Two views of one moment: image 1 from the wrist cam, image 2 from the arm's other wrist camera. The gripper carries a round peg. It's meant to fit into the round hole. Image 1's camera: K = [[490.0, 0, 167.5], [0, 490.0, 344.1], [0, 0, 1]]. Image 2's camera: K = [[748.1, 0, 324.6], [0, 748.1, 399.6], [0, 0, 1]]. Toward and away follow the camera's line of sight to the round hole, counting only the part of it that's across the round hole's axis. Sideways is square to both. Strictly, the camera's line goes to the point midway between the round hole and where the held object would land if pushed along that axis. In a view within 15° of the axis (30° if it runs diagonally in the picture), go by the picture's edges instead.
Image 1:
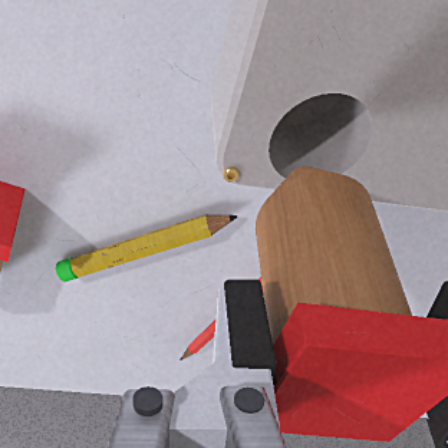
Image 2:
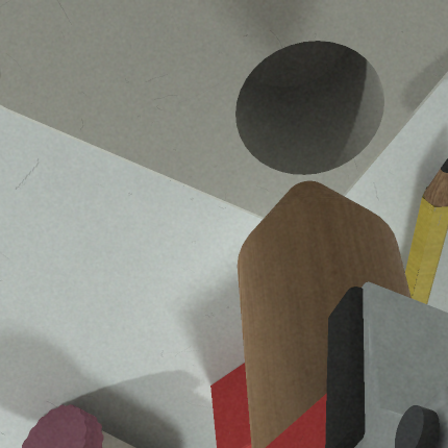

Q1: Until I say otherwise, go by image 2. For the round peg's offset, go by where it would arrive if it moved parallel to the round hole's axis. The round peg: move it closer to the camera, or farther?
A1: Closer
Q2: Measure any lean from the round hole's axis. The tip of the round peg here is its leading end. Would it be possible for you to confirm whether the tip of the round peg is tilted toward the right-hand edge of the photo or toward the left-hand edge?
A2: It is tilted toward the right-hand edge.
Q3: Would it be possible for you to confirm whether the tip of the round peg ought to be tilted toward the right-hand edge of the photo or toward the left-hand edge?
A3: It ought to be tilted toward the left-hand edge.
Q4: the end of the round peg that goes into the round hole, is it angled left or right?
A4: right
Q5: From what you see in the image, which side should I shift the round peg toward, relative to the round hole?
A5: The right
